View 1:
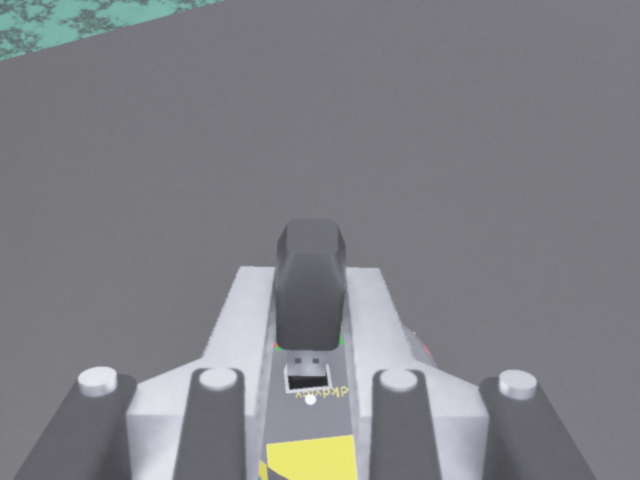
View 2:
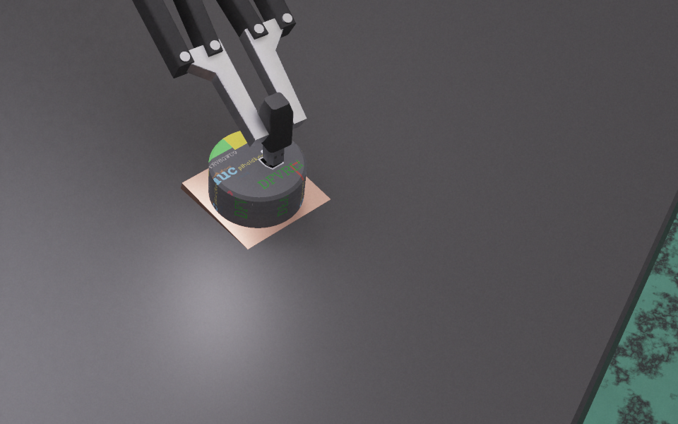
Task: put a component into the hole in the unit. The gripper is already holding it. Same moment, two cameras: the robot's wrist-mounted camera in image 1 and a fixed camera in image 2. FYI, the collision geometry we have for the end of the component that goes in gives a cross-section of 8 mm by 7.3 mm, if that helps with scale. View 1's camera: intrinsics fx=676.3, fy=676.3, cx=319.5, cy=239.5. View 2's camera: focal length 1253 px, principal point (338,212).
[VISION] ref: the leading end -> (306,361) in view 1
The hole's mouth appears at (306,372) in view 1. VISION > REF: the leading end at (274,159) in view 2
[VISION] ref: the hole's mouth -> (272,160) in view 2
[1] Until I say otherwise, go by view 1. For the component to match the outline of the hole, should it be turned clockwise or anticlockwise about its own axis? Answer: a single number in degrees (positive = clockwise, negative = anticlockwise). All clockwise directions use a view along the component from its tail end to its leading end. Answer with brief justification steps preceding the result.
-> Across its leading end, its midline runs from (287,361) to (325,362)
Matched to the hole, that would run from (287,363) to (325,360)
So it's rolled about 7° clockwise
=> -7

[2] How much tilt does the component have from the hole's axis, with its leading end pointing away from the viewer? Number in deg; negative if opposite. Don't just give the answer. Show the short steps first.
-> If it were straight, the component would be seen about 34° from end-on
It's seen about 34° from end-on
Its tail end leans 34 - 34 = 0°
=> 0

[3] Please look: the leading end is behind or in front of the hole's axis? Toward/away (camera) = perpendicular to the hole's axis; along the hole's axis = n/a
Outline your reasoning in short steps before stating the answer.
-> View 1: leading end at (306,361), hole at (306,372)
View 2: leading end at (274,159), hole at (272,160)
Let g be the gap along the axis, d the offset away from view 1's camera, and s the offset to the right in view 1
s ≈ -0.2 mm
In view 1 it looks 2.3 mm out along the axis: 0.54 g + 0.84 d = 2.3
In view 2 it looks 0.8 mm out along the axis: 0.68 g - 0.6 d - 0.43 s = 0.8
Solving: g = 2.2 mm, d = 1.3 mm
=> Behind

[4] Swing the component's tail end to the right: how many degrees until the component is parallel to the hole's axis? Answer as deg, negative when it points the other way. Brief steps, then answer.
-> Leading end at (306,361)
30 mm back along its center line: (310,266)
If it were straight, that would be at (306,267)
The difference has a component of 4.1 px to the right
At about 5.6 px/mm, that's 4.1 / 5.6 = 0.7 mm
Its tail end leans asin(0.7 / 30) = 1° that way, so its leading end points to the left
=> -1
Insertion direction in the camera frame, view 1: [-0.02, 0.69, 0.72]
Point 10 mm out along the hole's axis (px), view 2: (273,145)
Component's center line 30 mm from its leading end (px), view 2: (276,113)
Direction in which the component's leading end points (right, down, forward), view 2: [-0.07, 0.63, 0.77]
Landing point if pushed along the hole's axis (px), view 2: (273,162)
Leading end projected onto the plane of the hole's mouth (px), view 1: (306,367)
